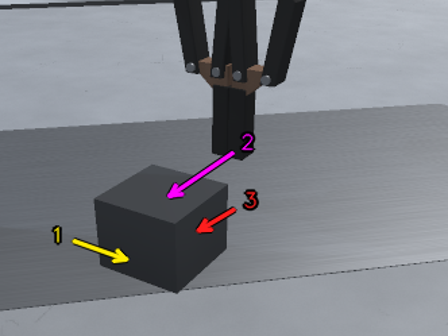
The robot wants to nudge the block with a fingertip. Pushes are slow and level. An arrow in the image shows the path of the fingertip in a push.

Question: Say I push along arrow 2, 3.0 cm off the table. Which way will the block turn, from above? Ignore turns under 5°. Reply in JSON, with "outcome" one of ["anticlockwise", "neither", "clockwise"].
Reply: {"outcome": "neither"}
